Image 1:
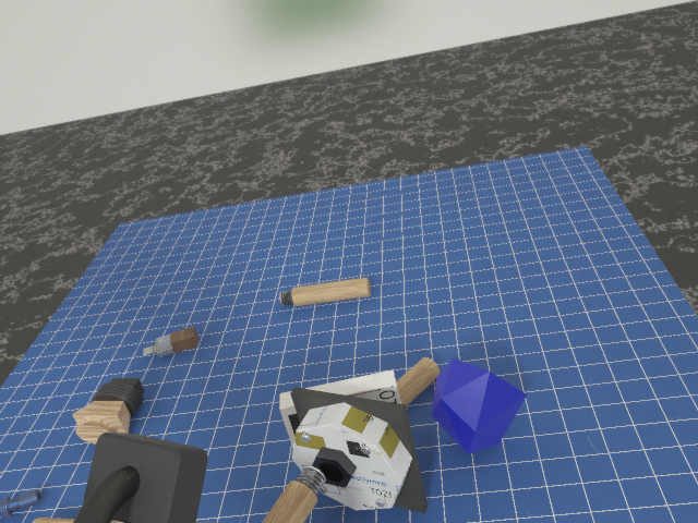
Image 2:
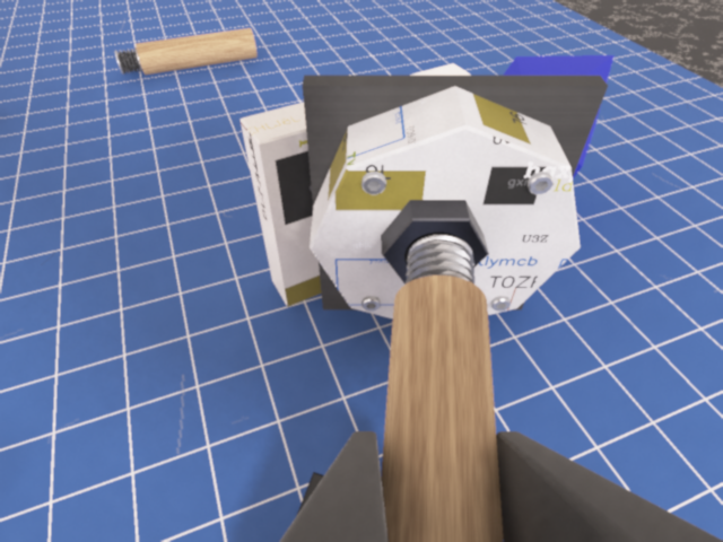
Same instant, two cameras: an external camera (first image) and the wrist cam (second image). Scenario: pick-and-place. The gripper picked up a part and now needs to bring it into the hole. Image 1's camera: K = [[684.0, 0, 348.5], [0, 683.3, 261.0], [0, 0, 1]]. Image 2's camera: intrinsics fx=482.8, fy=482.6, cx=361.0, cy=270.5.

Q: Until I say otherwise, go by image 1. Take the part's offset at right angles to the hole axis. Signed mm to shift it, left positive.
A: -8 mm
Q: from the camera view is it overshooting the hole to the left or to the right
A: to the left
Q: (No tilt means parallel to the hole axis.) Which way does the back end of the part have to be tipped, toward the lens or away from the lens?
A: Toward the lens
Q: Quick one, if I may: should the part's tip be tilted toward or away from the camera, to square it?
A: Away
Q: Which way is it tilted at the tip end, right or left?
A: right
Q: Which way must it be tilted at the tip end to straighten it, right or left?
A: left
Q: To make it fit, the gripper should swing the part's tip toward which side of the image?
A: Left
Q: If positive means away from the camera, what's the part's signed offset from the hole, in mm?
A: -10 mm
